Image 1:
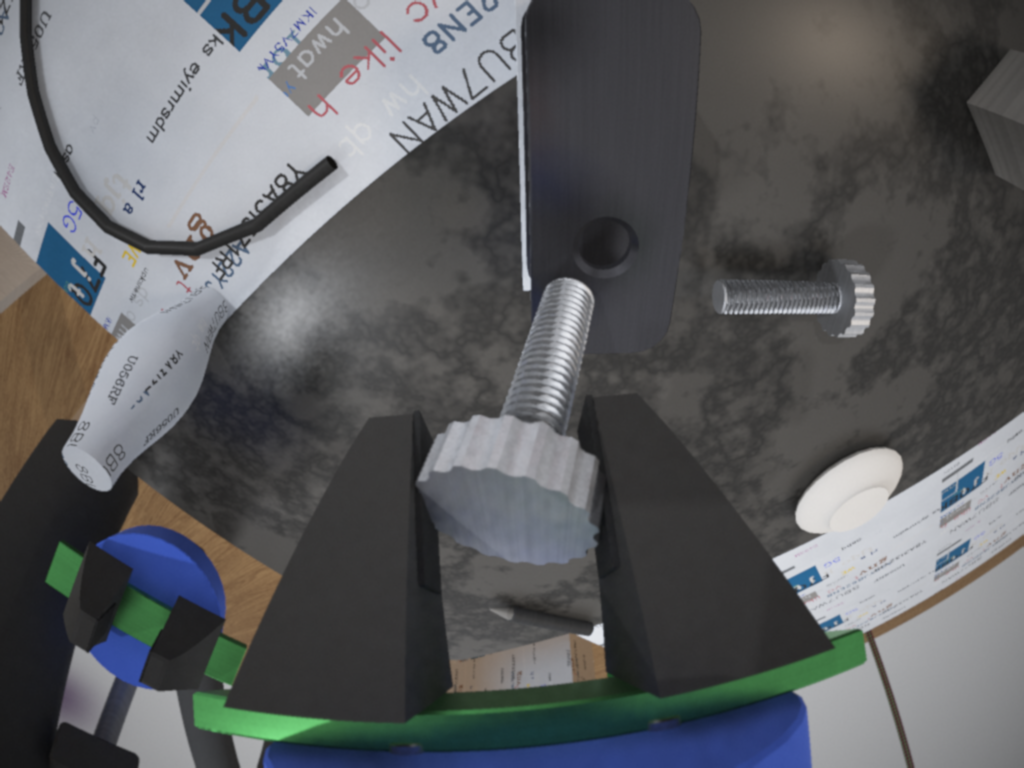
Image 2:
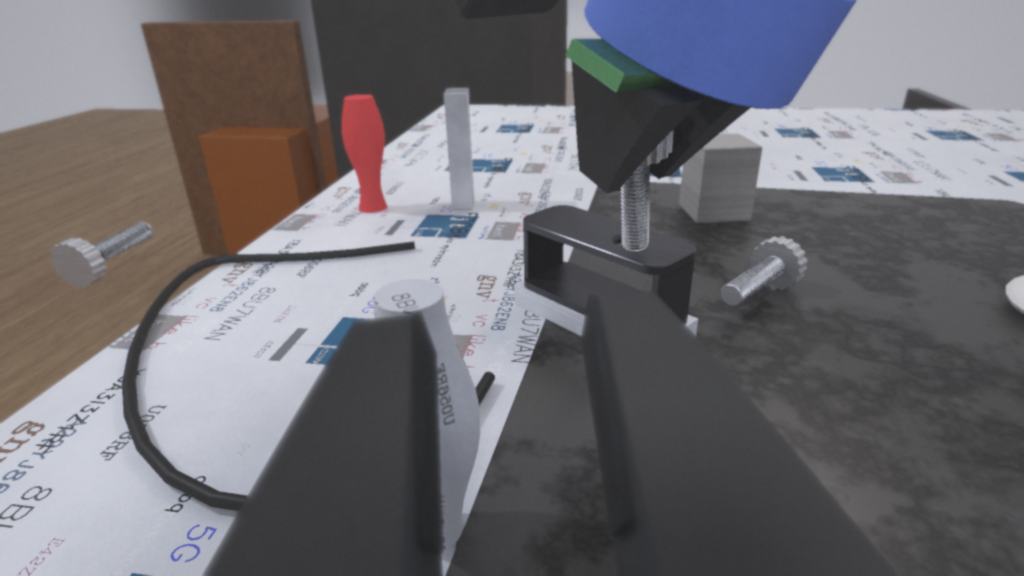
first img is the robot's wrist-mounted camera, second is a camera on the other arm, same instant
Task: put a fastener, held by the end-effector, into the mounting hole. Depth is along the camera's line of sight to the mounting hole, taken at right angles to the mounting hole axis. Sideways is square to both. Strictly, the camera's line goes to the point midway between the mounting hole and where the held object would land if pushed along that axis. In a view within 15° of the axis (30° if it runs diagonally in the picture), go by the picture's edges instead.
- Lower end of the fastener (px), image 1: (568, 298)
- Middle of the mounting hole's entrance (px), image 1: (605, 248)
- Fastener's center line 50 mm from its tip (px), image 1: (516, 481)
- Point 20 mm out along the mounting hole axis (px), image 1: (623, 289)
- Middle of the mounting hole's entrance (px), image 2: (627, 240)
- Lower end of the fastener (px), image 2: (635, 244)
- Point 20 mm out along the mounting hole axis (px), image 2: (630, 199)
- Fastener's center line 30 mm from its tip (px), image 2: (635, 187)
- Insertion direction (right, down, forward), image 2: [0.02, 0.90, 0.44]
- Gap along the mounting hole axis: 3.9 mm
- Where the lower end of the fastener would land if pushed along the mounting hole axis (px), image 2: (634, 252)
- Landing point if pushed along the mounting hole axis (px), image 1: (567, 290)
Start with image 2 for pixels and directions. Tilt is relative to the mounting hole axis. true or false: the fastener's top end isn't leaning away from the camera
true
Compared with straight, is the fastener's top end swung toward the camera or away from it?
The top end is swung toward the camera.
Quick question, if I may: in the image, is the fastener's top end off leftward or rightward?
It is off 3.2° leftward.
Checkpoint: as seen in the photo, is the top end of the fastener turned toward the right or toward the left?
left
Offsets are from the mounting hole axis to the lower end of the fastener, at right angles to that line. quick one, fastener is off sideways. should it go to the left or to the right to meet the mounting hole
to the left
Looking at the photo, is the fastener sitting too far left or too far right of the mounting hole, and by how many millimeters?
Too far right, 3.6 mm
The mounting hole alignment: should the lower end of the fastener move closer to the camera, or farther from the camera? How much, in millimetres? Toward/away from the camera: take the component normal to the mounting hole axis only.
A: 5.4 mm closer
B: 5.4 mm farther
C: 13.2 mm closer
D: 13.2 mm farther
D
